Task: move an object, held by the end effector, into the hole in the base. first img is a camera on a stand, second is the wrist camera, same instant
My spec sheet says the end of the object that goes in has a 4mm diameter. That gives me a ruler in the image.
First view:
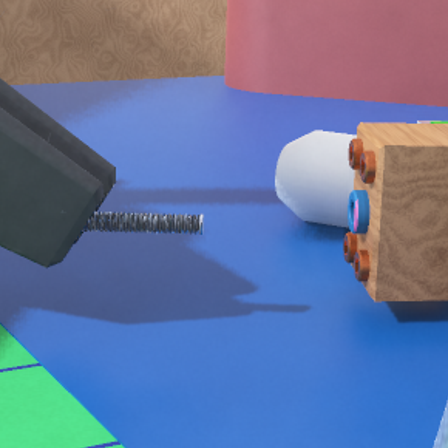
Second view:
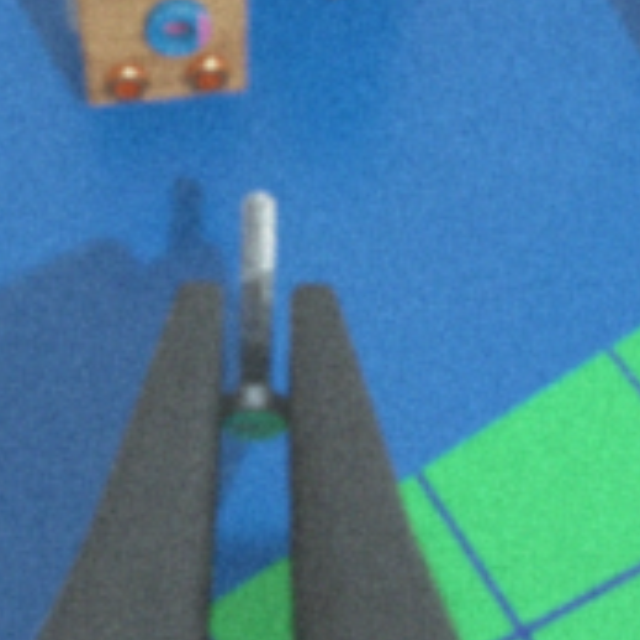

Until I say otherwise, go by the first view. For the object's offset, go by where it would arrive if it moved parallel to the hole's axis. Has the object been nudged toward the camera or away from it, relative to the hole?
Toward it

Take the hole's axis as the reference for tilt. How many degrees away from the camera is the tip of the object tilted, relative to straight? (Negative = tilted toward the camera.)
-9.7°

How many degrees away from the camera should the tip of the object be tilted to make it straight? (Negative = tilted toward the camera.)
9.7°

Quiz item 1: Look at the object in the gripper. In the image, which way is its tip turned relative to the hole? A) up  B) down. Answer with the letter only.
B

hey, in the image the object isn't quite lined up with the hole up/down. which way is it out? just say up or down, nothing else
down
